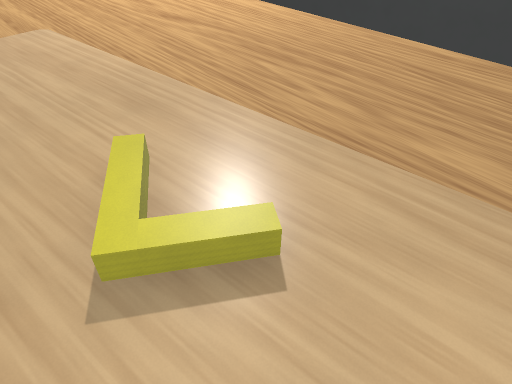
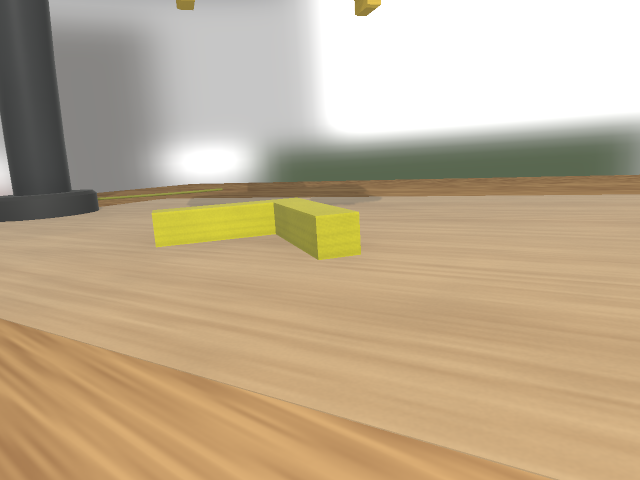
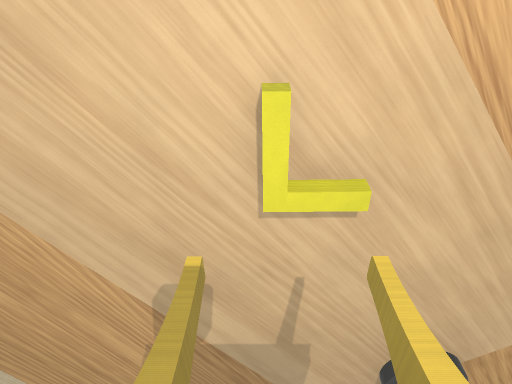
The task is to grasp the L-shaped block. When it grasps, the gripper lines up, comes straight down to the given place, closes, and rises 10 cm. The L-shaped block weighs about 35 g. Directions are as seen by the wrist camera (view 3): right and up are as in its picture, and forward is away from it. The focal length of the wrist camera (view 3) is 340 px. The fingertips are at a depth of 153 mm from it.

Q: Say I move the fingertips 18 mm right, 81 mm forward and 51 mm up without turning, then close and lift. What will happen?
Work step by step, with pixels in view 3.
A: Open fingertips: [248, 167] and [356, 166]
Their height above the table: 5 mm
Way in: clear.
The fingers overlap it by 11 mm from their tips.
Width at the pads: 16 mm
Once gripped, the pads press on it head-on.
Weight: about 35 g
Center of mass: [296, 170], 14 mm horizontally from the middle of where it's gripped
The pads can hold that.
Answer: It's held firmly, and lifts cleanly.
